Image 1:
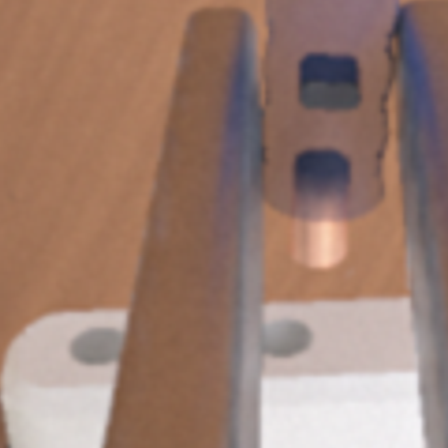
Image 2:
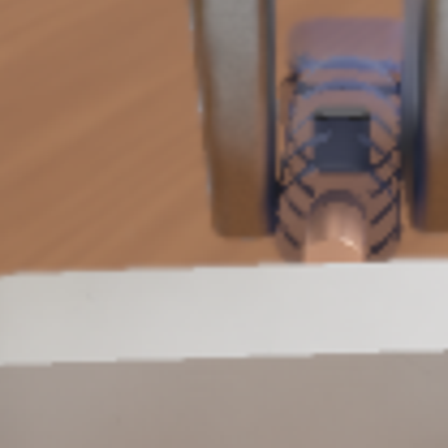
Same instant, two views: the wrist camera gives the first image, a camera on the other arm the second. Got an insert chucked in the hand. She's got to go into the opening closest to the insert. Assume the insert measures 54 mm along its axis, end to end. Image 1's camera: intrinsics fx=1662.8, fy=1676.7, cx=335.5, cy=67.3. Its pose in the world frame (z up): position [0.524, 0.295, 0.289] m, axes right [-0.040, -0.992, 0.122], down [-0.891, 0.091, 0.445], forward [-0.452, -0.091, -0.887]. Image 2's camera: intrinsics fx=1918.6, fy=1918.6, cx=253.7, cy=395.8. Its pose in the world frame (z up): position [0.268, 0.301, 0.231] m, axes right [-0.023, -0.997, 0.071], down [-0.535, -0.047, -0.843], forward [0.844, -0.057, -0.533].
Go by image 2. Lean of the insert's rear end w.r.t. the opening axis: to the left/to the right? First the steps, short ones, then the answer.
Tip at [333, 265]
50 mm back along its center line: [350, 63]
If it were straight, that would be at [310, 40]
The difference has a component of 38.0 px to the right
At about 8.54 px/mm, that's 38.0 / 8.54 = 4.4 mm
Its rear end leans asin(4.4 / 50) = 5° that way, so its tip points to the left
Answer: right
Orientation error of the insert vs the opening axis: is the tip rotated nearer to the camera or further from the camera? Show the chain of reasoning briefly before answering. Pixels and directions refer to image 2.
Tip at [333, 265]
50 mm back along its center line: [350, 63]
If it were straight, that would be at [310, 40]
The difference has a component of 25.3 px further from the camera
At about 7.81 px/mm, that's 25.3 / 7.81 = 3.2 mm
Its rear end leans asin(3.2 / 50) = 4° that way, so its tip points nearer to the camera
Answer: nearer
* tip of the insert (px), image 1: [316, 252]
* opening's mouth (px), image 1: [283, 337]
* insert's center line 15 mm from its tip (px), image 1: [324, 123]
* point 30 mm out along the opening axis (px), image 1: [268, 95]
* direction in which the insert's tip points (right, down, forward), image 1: [-0.06, 0.89, 0.45]
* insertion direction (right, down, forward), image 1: [0.03, 0.87, 0.50]
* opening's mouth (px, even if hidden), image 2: [295, 332]
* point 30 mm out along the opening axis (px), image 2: [285, 172]
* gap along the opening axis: 11.1 mm
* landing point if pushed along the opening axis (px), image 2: [339, 329]
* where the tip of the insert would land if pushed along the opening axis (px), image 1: [321, 337]
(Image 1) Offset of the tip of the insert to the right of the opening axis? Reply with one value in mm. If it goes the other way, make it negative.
4.0
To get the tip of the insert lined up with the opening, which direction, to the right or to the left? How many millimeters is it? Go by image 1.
4.0 mm left
